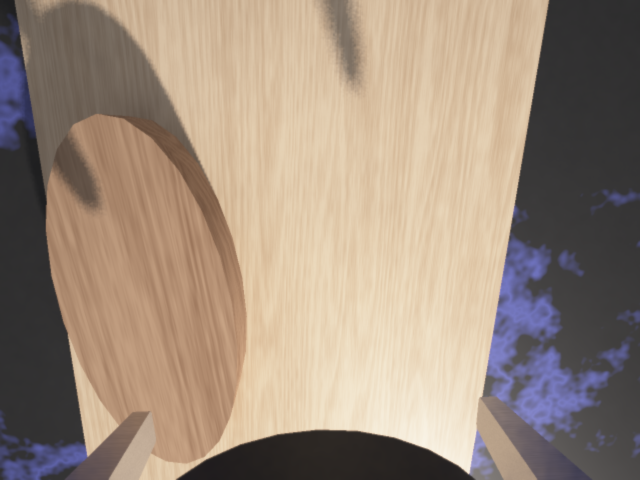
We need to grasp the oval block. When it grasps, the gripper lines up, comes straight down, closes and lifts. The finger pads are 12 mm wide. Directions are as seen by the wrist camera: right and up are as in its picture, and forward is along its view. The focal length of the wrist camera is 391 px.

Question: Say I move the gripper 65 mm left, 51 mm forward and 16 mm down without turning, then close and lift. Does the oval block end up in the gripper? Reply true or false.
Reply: true

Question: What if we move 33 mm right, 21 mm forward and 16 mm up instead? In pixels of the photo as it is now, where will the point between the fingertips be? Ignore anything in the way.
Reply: (404, 351)

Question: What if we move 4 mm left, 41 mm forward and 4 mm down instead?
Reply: (309, 383)

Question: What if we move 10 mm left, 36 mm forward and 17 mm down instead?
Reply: (293, 420)
